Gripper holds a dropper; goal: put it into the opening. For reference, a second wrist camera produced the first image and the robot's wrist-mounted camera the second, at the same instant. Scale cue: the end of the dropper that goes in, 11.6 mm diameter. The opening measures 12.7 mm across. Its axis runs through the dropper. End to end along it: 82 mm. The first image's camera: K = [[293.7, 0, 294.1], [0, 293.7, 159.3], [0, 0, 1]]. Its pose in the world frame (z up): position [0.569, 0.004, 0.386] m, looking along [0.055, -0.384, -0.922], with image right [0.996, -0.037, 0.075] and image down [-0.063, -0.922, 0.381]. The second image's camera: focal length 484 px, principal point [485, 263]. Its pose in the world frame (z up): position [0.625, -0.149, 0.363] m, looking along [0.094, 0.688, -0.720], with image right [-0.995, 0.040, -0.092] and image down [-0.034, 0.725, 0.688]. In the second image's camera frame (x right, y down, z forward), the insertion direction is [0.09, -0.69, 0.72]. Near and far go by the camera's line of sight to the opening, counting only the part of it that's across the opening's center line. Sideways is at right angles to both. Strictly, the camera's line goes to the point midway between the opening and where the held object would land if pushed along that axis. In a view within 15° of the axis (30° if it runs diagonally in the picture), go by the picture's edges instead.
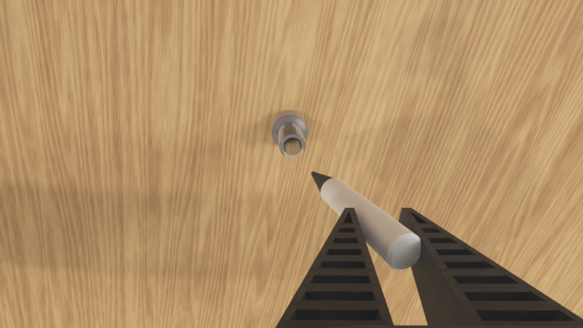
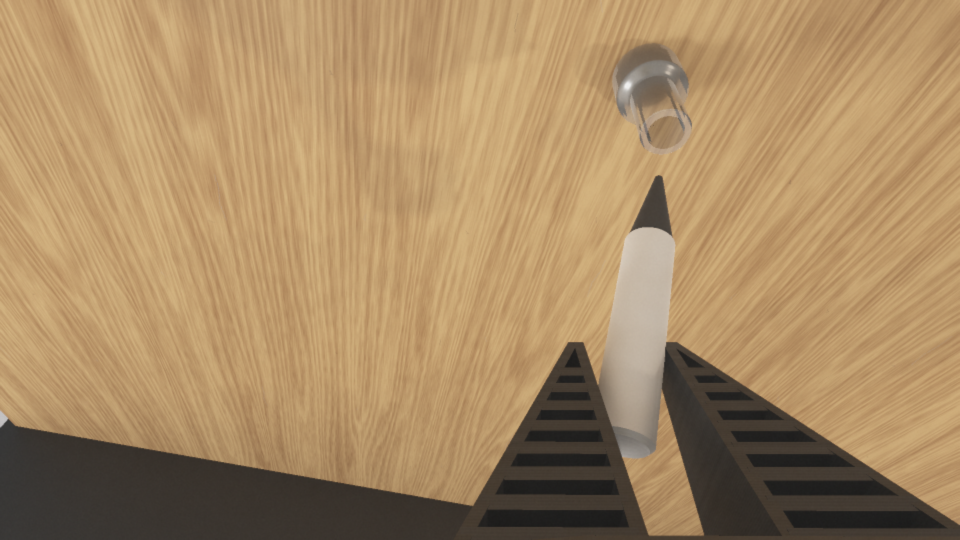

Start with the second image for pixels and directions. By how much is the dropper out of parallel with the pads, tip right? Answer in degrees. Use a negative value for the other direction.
17.4

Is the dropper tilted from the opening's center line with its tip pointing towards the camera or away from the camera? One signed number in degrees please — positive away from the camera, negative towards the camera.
-0.1

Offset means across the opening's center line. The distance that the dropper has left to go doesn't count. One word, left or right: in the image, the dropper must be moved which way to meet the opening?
right

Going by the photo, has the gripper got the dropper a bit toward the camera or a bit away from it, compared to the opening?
A bit toward the camera, 7.5 mm.

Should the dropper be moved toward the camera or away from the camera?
away from the camera

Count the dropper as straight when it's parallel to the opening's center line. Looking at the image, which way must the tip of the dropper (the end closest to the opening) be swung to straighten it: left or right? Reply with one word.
left
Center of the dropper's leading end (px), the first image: [312, 173]
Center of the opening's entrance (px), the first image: [292, 146]
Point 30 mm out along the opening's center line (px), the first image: [296, 164]
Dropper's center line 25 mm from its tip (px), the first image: [330, 188]
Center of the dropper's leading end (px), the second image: [658, 178]
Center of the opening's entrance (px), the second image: [665, 132]
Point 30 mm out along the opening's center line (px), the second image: [683, 181]
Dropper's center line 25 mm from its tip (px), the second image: [650, 238]
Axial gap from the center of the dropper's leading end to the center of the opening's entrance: 34.8 mm
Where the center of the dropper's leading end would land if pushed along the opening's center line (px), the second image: [642, 122]
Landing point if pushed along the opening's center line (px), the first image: [306, 151]

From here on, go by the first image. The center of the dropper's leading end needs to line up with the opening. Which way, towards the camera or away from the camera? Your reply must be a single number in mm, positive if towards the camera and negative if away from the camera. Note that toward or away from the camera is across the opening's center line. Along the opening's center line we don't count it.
5.8
